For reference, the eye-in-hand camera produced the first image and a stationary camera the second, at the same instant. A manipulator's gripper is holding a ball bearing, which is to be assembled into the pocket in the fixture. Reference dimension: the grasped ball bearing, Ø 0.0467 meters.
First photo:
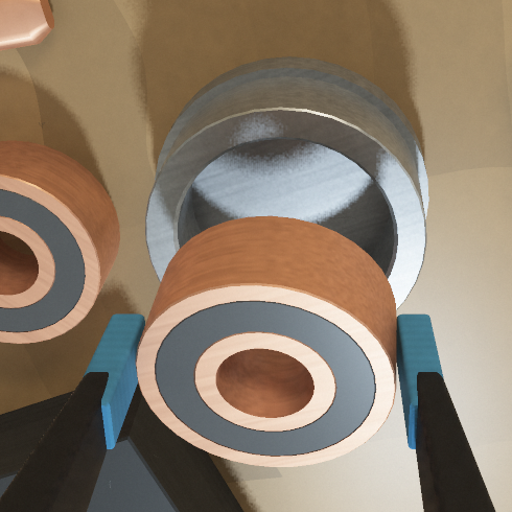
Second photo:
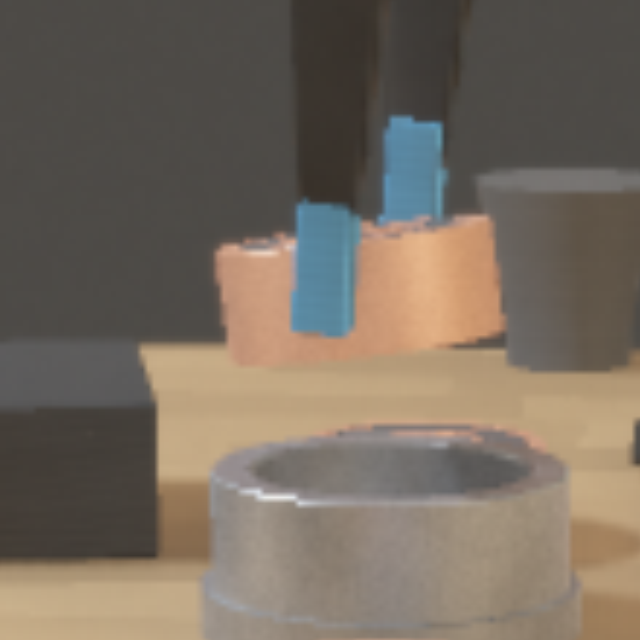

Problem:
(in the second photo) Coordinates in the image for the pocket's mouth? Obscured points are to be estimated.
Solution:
[390, 467]
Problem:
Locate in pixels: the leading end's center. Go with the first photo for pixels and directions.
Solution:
[277, 312]
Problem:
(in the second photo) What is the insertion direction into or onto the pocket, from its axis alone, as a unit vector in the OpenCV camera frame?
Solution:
[0.00, 0.98, 0.19]
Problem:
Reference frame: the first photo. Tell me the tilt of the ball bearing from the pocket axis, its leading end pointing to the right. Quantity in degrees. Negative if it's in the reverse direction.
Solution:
1.5
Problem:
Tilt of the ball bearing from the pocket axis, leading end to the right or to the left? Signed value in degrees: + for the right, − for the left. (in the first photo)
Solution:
1.5
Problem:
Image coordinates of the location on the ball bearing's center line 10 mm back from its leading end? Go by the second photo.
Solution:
[359, 286]
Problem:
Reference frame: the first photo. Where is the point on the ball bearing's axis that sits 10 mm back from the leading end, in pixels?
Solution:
[271, 348]
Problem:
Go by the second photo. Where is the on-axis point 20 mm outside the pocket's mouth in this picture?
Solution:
[390, 351]
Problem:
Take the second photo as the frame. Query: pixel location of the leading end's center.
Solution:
[366, 344]
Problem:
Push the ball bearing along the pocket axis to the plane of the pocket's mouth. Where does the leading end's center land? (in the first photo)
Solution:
[285, 258]
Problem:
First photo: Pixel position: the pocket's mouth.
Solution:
[285, 241]
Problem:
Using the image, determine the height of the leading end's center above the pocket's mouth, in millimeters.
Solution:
20.9
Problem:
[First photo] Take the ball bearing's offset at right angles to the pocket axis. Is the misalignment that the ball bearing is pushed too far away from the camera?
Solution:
Yes
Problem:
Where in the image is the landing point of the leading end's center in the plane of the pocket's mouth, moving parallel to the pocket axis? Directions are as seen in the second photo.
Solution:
[366, 465]
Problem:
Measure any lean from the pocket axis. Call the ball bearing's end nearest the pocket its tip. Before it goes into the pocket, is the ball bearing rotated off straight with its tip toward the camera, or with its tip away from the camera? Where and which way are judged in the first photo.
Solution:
It's rotated with its tip toward the camera.
